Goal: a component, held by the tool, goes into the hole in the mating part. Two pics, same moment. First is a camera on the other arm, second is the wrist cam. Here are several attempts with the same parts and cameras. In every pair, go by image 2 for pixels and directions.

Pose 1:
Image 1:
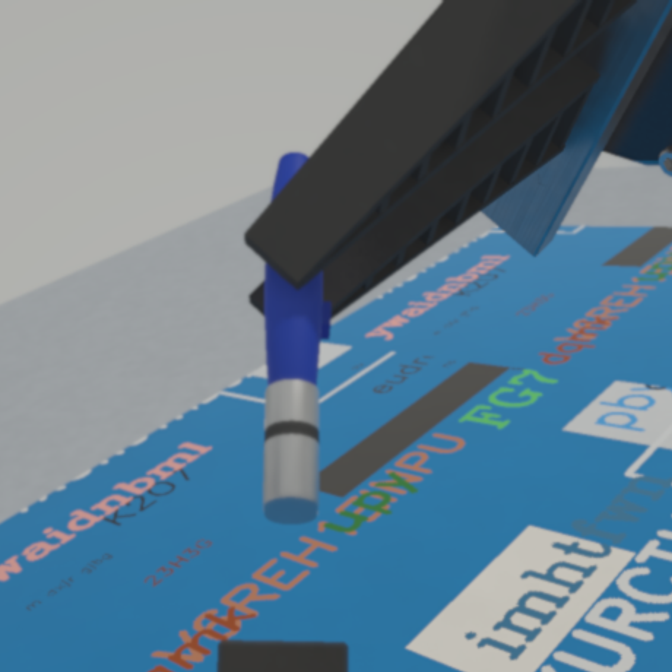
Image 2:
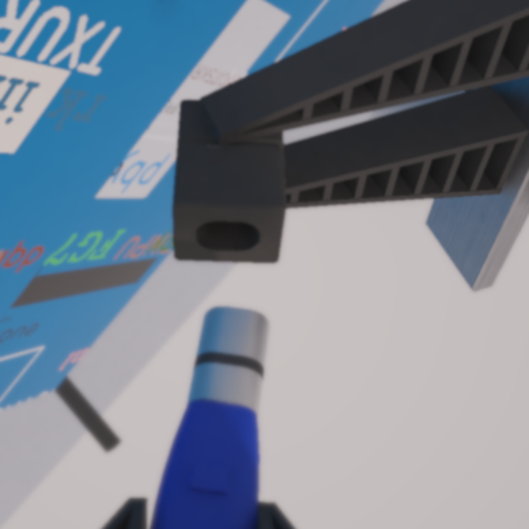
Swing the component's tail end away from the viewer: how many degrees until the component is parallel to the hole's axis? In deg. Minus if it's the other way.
0

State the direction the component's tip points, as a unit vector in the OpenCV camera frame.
[0.15, -0.80, 0.59]

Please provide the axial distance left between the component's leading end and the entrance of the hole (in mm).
15.9 mm

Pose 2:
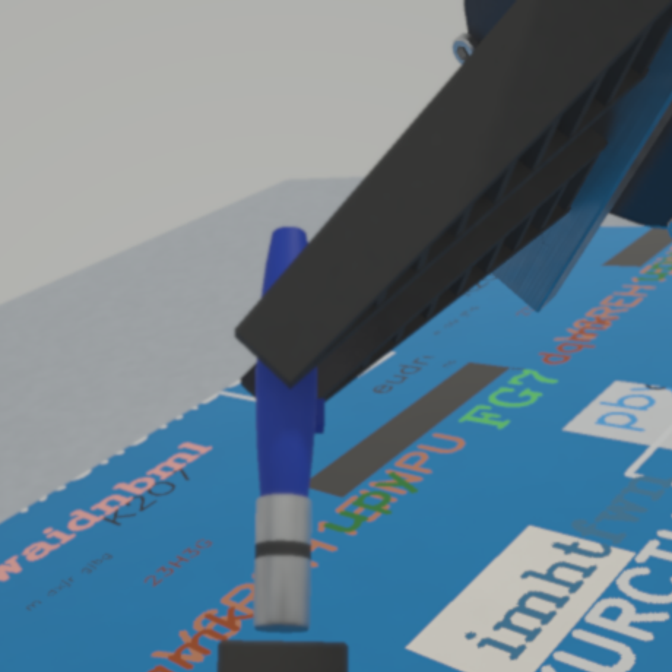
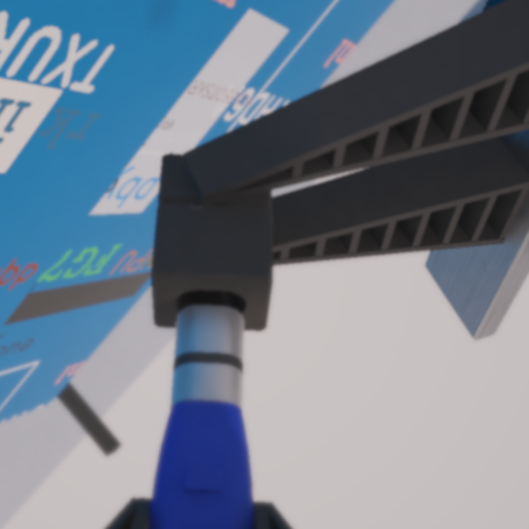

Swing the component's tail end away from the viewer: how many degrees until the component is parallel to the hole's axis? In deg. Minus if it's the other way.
0

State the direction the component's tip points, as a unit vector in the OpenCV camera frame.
[0.04, -0.80, 0.60]

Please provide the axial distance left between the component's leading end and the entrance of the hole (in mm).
2.2 mm

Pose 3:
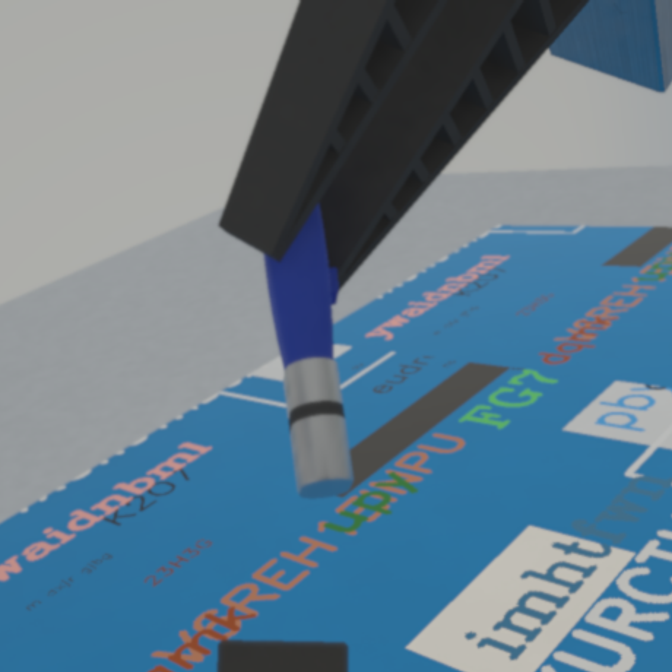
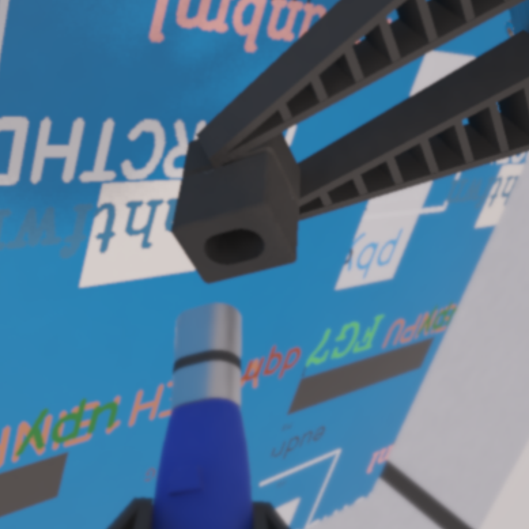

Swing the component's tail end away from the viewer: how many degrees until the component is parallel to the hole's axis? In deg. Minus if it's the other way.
-6

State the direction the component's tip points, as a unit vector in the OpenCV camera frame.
[0.03, -0.80, 0.59]

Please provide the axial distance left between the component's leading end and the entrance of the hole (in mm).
19.1 mm

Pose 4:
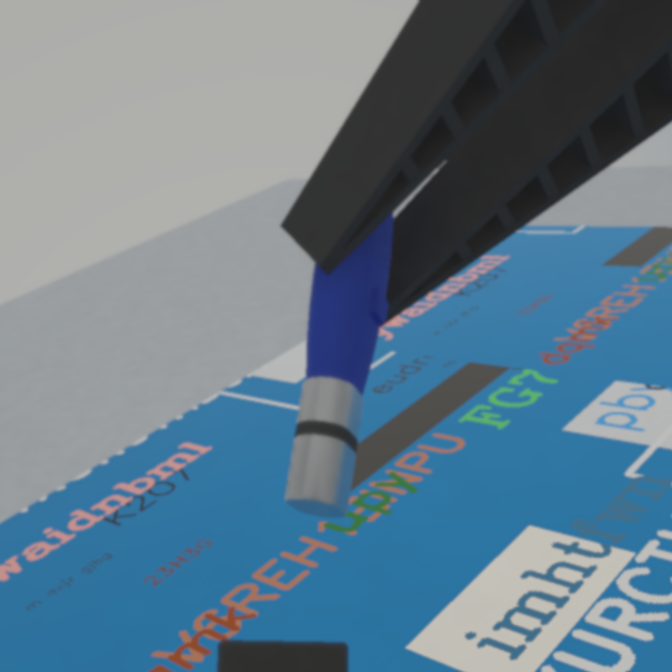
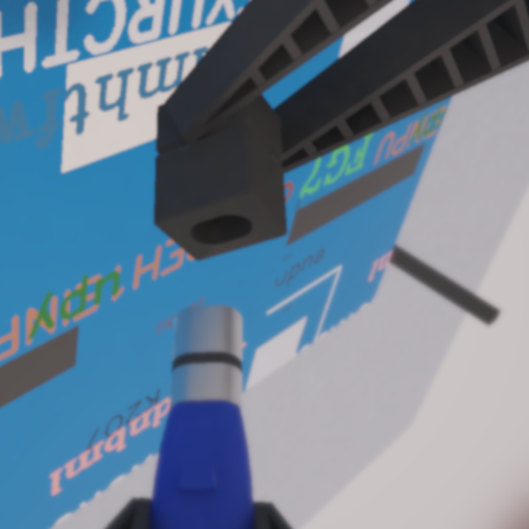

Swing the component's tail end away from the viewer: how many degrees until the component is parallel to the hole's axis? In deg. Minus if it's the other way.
8

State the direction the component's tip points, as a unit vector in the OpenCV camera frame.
[0.03, -0.80, 0.59]

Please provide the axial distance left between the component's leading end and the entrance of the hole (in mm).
16.7 mm

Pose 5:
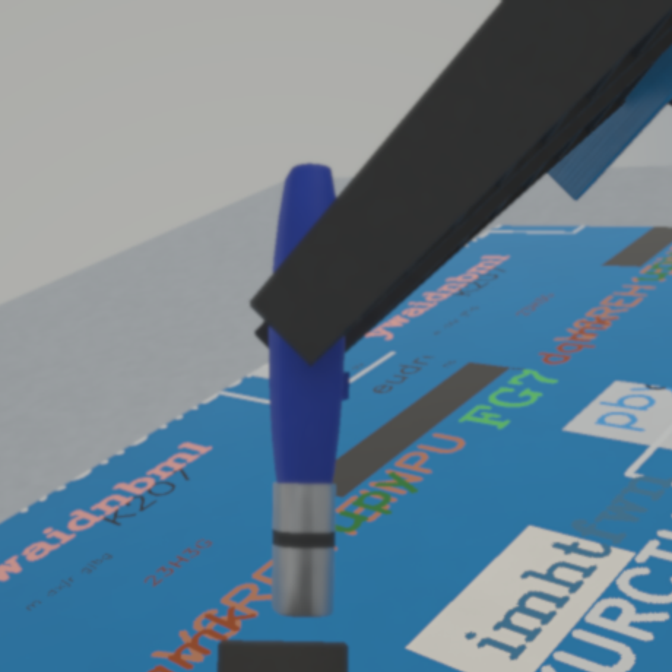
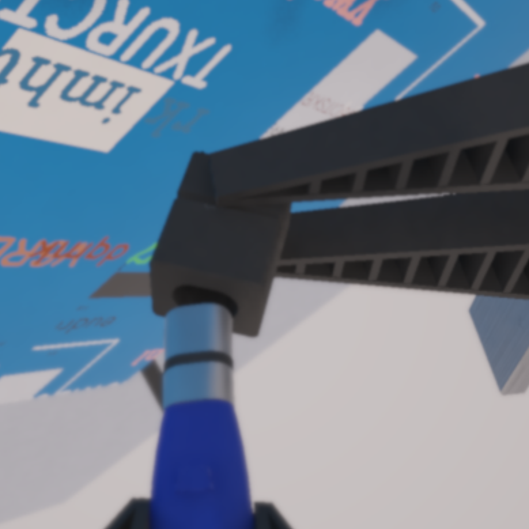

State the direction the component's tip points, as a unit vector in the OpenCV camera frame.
[-0.02, -0.81, 0.59]

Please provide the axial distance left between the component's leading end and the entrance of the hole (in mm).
4.2 mm
